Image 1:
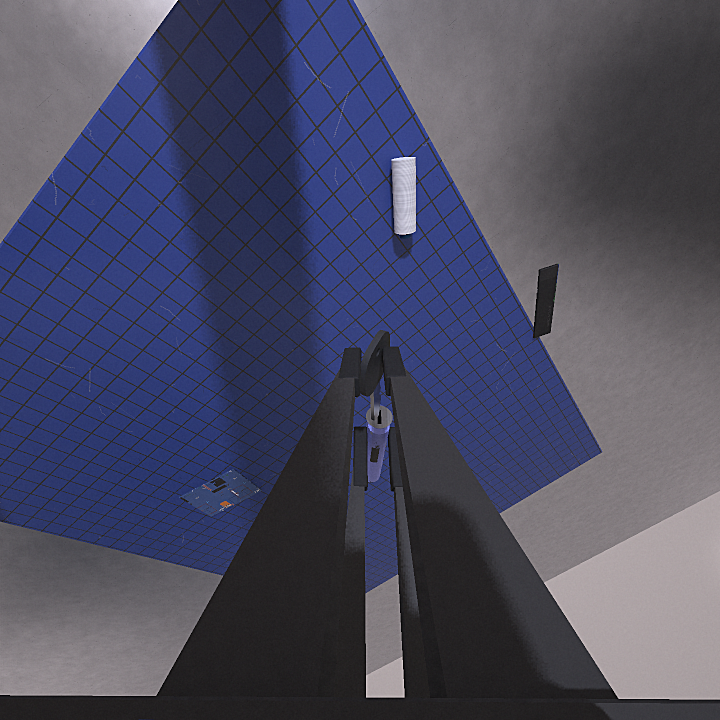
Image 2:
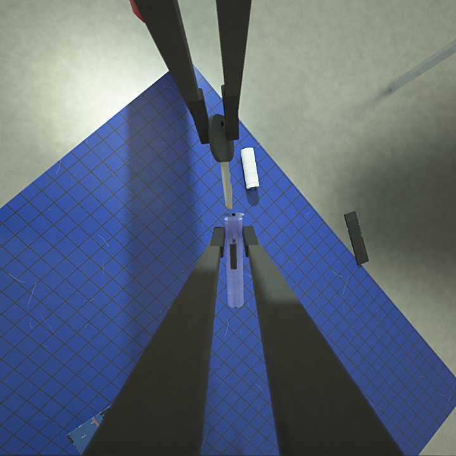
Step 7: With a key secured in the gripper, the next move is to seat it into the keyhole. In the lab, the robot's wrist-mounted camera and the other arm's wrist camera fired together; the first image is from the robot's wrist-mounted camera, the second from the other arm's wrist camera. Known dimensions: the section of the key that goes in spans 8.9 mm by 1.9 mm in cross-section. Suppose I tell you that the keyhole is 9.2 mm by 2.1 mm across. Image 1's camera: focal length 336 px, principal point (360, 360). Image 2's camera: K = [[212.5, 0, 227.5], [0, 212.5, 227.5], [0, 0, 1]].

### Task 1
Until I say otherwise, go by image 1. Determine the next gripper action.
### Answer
Swing the key's tail end 5 degrees right, pivoting on its tip. Turn it 25 degrees counterclockwise, as seen from its tail end. Move the key 2 mm right and 3 mm farther from the camera. Then guide it straight in.
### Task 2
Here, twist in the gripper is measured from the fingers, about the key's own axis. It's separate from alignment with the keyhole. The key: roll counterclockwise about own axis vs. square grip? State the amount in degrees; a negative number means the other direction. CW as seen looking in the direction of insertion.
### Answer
-25
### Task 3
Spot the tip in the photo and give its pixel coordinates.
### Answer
(376, 416)
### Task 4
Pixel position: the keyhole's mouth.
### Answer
(379, 416)
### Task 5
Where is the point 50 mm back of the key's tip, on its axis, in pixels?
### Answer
(375, 354)
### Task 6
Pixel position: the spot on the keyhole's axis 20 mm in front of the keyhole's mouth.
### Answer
(382, 395)
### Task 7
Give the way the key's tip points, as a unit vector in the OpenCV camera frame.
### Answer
[0.05, 0.66, 0.75]
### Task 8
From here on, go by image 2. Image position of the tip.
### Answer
(230, 208)
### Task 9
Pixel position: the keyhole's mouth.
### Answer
(233, 214)
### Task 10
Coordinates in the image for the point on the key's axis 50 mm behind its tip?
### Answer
(220, 129)
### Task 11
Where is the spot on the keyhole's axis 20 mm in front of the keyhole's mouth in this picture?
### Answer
(232, 185)
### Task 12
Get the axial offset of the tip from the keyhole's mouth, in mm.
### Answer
5 mm
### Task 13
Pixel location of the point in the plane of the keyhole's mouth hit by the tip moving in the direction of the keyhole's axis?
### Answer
(230, 215)
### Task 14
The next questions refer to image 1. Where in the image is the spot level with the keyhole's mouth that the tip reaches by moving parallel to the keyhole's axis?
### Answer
(375, 420)
